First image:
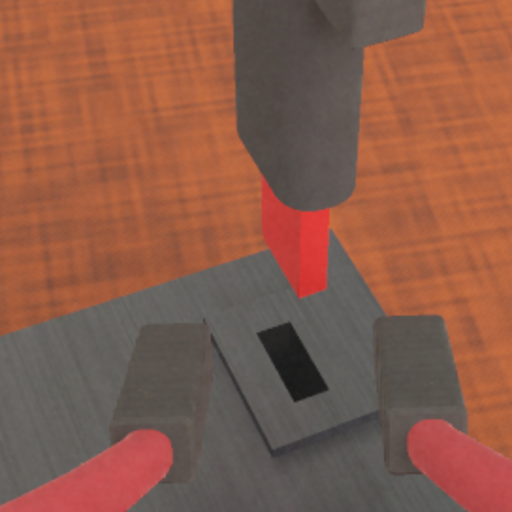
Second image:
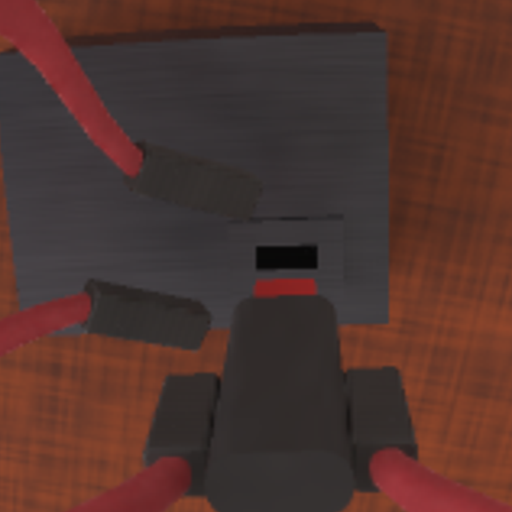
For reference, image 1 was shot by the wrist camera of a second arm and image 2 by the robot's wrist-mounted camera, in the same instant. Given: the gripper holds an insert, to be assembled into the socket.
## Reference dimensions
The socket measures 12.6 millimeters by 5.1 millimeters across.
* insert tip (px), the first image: (293, 263)
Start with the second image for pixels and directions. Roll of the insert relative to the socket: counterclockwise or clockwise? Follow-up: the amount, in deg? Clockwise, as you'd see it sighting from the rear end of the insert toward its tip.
0 deg
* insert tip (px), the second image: (285, 287)
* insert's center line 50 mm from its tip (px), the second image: (282, 399)
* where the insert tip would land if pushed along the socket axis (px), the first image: (292, 361)
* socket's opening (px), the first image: (292, 361)
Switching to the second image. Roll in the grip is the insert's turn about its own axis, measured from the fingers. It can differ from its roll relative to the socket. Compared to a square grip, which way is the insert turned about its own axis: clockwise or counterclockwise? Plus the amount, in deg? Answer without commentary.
0 deg
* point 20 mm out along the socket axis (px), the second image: (285, 288)
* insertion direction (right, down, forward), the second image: [-0.02, -0.38, 0.92]
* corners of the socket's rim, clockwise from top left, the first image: (256, 333), (290, 321), (329, 389), (294, 402)
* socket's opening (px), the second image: (286, 257)
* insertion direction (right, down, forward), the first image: [-0.04, 0.64, 0.77]
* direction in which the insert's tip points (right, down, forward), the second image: [-0.02, -0.38, 0.92]
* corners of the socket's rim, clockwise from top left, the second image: (255, 247), (316, 244), (317, 268), (256, 270)
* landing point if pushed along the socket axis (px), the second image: (286, 257)
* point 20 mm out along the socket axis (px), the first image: (293, 260)
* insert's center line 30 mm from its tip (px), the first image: (296, 70)
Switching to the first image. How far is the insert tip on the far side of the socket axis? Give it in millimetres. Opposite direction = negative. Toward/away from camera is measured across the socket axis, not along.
0.0
